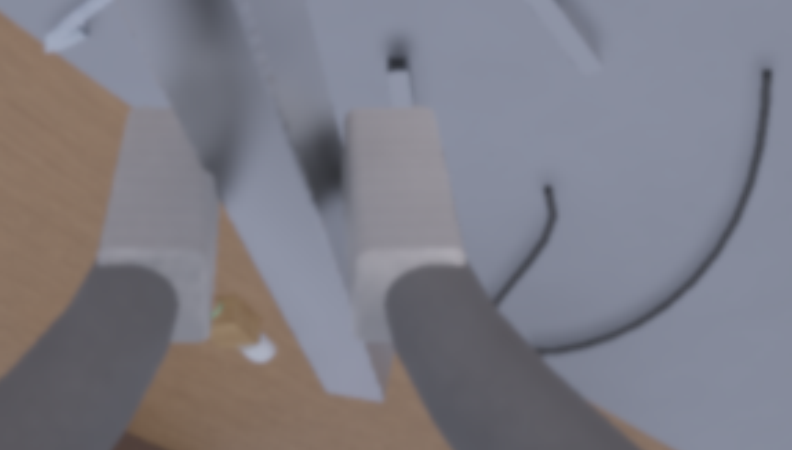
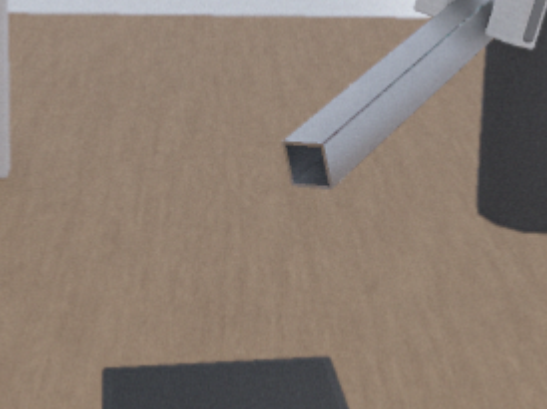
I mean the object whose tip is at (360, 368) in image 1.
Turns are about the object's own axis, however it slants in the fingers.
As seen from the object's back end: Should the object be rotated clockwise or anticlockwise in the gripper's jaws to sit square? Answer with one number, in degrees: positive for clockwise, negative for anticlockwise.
-14
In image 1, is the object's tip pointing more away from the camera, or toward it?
Away
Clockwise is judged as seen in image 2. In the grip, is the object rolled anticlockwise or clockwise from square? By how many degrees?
14 degrees anticlockwise
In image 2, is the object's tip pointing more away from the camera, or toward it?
Toward
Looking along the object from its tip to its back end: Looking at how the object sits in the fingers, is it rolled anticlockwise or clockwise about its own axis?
Anticlockwise
